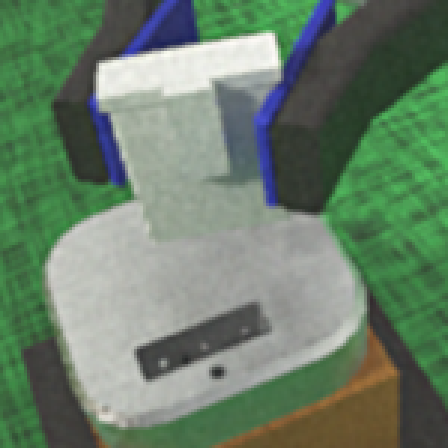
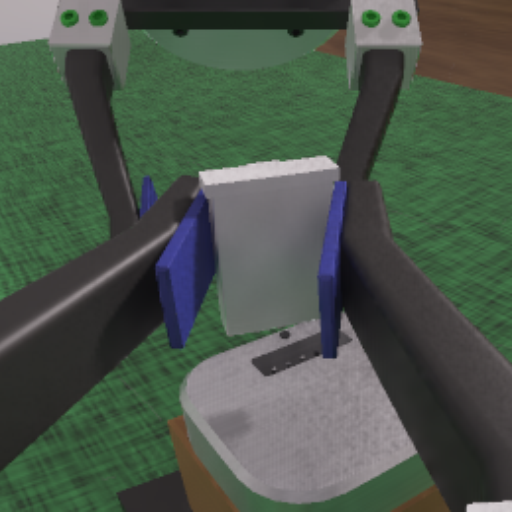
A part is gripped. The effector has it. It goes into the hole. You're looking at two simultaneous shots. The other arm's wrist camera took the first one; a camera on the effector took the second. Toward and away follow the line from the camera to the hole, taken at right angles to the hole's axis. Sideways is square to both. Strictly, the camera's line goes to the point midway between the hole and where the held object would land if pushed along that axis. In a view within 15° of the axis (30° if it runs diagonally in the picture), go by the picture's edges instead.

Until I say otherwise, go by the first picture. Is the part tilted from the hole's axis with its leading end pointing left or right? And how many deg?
right, 1°

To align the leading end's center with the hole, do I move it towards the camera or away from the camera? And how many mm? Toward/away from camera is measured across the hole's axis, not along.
towards, 7.8 mm

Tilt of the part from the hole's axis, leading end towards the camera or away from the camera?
away

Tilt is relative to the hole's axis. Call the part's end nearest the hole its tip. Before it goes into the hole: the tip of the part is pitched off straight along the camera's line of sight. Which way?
Away from the lens

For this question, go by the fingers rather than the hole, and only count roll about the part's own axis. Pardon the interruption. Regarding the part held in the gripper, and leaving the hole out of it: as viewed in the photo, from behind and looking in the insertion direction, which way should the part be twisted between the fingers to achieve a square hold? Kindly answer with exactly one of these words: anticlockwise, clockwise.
clockwise

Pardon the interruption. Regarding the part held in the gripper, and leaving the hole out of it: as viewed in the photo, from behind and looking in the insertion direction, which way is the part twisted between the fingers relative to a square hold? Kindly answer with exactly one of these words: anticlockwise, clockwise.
anticlockwise

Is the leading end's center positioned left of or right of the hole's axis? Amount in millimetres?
right, 6.3 mm

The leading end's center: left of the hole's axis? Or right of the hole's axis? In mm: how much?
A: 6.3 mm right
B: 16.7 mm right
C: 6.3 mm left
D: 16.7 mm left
A

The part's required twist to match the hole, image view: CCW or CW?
CCW

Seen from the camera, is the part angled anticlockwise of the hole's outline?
No

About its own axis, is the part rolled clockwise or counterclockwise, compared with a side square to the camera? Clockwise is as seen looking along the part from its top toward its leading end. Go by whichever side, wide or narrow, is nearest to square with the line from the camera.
clockwise
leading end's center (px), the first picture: (220, 216)
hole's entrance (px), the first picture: (202, 340)
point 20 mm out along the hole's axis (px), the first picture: (172, 240)
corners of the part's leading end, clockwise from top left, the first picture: (150, 213), (286, 189), (292, 220), (152, 245)
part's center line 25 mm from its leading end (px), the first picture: (186, 64)
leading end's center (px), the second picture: (280, 318)
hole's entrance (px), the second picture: (302, 350)
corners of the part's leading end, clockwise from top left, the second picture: (220, 320), (328, 300), (340, 316), (227, 337)
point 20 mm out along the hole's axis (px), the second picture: (294, 255)
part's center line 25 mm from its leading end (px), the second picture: (268, 170)
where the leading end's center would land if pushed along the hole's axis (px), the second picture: (287, 385)
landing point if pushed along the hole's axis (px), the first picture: (235, 284)
